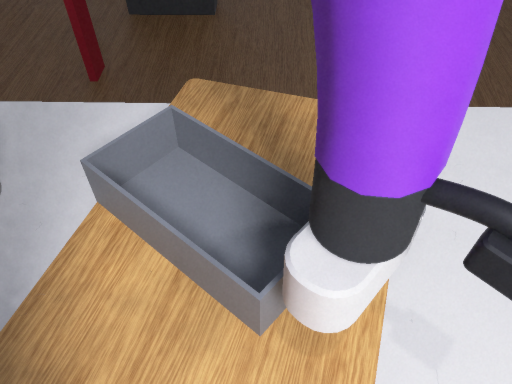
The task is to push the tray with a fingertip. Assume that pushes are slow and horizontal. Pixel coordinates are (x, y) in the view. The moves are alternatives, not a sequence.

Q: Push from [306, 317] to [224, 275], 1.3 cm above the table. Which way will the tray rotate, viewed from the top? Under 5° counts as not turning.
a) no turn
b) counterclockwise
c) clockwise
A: c

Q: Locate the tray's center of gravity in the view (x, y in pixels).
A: [210, 210]

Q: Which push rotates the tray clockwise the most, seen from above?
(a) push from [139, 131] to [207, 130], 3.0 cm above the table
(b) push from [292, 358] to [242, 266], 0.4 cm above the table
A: (a)

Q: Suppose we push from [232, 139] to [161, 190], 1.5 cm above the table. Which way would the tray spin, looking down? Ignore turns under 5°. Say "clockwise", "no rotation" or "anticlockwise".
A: anticlockwise

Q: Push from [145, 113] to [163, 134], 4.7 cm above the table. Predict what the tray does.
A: It slides along with almost no turn.

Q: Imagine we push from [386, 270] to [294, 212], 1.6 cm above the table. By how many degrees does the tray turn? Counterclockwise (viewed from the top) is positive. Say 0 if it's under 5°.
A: 7

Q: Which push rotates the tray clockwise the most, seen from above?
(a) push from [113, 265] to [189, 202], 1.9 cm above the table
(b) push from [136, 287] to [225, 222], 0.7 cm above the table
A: (a)

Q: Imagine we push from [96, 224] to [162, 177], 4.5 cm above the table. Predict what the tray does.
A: It slides, and turns clockwise by about 20° (seen from above).
